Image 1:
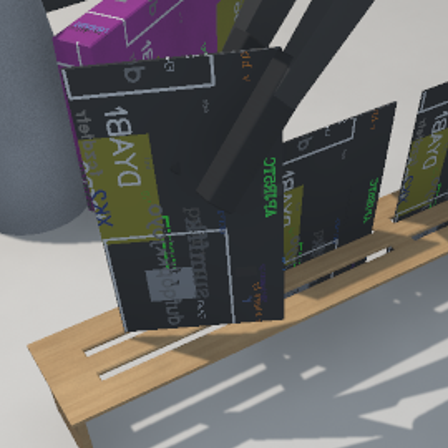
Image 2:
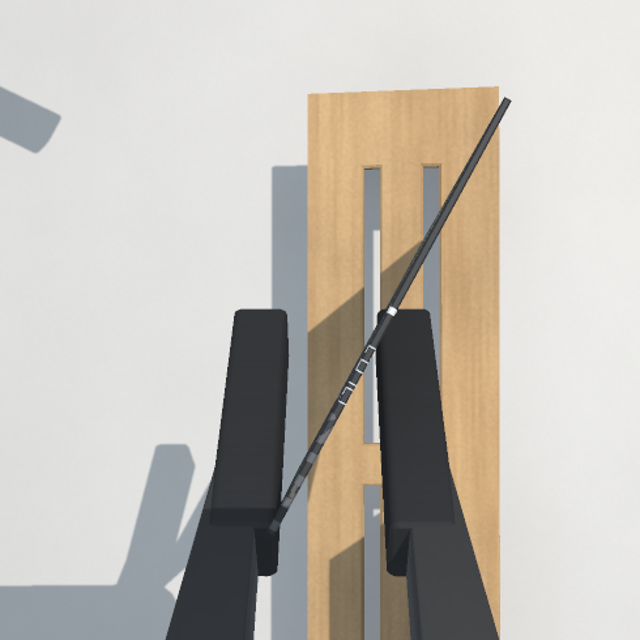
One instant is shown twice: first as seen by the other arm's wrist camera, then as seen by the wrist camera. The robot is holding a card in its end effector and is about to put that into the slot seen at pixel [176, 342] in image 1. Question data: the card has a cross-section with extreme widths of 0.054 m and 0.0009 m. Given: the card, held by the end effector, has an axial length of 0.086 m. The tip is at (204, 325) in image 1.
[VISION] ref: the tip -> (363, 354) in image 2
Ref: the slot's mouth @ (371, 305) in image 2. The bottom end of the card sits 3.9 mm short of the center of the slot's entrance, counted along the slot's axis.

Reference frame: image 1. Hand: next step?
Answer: Swing the card's top 2.8 degrees to the right and 5.8 degrees nearer to the camera, pivoting on its tip. Twist it 28.7 degrees anticlockwise, as seen from its top. Move the card 0.0099 m to the left and 0.0031 m nearer to the camera. Then push it straight in.
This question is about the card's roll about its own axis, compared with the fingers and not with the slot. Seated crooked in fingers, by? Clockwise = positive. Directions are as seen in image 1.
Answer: +28.7°
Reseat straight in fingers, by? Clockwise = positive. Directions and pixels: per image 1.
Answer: -28.7°
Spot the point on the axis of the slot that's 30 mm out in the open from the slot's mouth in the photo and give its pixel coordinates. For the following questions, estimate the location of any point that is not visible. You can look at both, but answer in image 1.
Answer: (168, 275)
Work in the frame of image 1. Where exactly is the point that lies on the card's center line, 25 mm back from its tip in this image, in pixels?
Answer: (196, 264)
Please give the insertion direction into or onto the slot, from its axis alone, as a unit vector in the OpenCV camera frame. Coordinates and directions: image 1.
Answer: [0.03, 0.61, 0.80]
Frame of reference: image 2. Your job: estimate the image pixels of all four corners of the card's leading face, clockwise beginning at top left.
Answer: (422, 241), (426, 243), (303, 467), (299, 465)
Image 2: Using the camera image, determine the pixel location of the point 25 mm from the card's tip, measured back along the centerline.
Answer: (367, 347)
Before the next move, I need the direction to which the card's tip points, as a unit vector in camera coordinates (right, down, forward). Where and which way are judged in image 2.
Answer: [0.01, 0.01, 1.00]
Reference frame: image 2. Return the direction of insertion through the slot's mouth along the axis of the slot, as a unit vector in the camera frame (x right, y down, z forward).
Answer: [0.12, 0.01, 0.99]
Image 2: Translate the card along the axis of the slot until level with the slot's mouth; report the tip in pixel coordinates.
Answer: (364, 355)
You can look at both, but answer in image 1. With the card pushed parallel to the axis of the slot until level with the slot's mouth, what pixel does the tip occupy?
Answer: (204, 333)
